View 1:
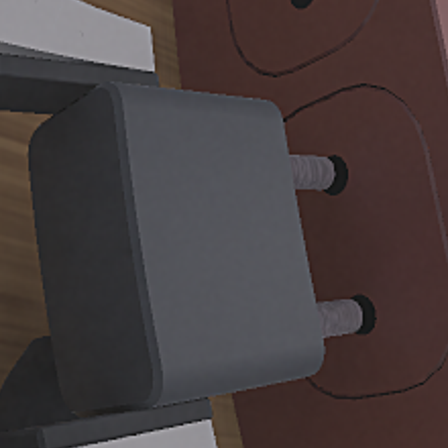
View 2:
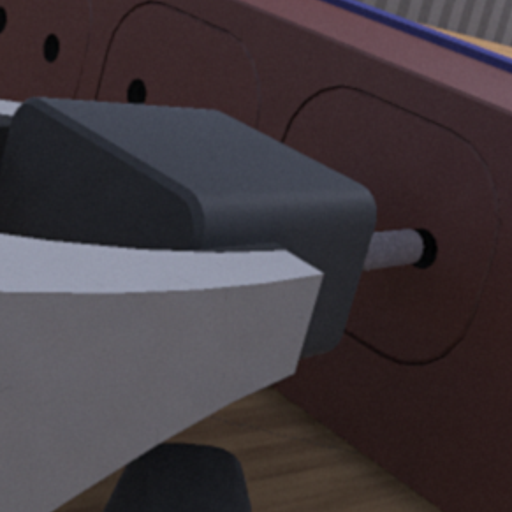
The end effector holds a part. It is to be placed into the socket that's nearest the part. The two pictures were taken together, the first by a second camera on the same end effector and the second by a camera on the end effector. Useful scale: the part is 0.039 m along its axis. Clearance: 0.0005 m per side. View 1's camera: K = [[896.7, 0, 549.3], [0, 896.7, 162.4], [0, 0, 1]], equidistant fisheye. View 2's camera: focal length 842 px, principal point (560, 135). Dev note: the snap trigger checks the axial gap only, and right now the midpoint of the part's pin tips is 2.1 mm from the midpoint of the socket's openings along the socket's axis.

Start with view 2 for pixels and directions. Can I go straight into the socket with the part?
Not yet. Shift the part 1 mm toward the bottom of the picture. Then slide it straight in.
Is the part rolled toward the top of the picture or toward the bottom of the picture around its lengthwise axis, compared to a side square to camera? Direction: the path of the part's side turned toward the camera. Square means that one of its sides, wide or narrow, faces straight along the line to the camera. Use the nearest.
Down
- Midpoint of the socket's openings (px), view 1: (346, 244)
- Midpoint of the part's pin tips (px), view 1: (338, 243)
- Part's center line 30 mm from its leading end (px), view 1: (150, 252)
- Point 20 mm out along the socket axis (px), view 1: (231, 250)
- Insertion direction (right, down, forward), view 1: [0.49, 0.03, 0.87]
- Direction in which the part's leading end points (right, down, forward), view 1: [0.49, 0.03, 0.87]
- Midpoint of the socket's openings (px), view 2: (370, 221)
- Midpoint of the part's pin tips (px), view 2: (360, 218)
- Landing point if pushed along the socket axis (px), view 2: (371, 217)
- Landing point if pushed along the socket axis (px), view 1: (349, 243)
